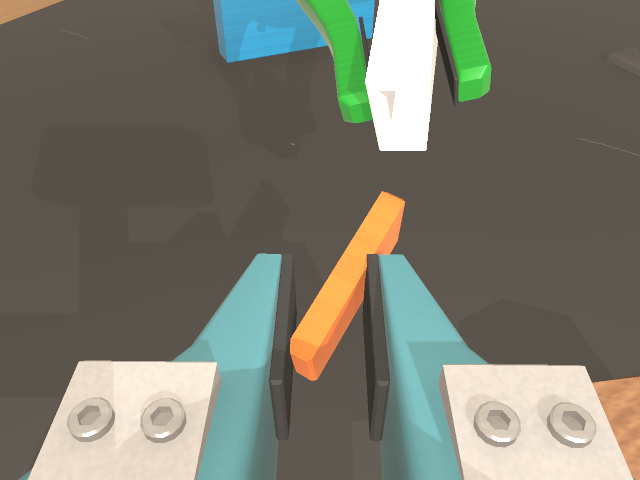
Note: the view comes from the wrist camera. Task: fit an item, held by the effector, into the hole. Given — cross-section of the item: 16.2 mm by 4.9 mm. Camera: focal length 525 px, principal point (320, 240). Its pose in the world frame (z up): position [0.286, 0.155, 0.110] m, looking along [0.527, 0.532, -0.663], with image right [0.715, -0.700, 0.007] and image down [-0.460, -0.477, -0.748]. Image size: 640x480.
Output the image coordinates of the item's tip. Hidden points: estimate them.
(392, 214)

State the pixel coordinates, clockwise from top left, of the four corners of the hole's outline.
(377, 91), (409, 90), (415, 145), (387, 145)

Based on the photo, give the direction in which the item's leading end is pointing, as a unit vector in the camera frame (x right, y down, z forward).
[0.51, -0.78, 0.37]

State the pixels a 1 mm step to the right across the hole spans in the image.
4.8

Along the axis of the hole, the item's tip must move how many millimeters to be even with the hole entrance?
19.5 mm

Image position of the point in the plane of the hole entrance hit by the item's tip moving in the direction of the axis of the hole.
(402, 137)

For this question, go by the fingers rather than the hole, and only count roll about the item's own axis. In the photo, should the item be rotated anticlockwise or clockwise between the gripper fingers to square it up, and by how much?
It should be rotated 2.1° clockwise between the fingers.

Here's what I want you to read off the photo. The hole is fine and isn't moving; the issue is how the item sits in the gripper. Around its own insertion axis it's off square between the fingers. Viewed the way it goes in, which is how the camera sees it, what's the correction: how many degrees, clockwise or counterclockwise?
2.1 degrees clockwise

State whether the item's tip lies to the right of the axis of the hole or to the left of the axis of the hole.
Right

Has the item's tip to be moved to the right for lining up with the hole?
No

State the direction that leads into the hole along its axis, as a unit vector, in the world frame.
[0.76, 0.53, 0.38]

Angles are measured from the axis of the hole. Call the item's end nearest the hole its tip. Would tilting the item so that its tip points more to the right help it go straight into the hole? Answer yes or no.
no

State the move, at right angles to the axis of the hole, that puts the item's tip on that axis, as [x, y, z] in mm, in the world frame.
[-2.6, -0.1, 5.4]

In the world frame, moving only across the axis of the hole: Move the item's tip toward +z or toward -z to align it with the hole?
+z

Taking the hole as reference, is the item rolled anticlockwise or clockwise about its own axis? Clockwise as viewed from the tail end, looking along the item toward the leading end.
Clockwise

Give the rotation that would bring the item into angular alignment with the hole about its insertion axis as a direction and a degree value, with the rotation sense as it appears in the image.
anticlockwise 10.2 deg

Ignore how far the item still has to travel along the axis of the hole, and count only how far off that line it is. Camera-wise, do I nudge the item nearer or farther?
nearer

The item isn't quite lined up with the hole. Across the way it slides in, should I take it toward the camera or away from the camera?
toward

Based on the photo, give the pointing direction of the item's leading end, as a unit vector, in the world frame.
[0.91, 0.21, 0.34]
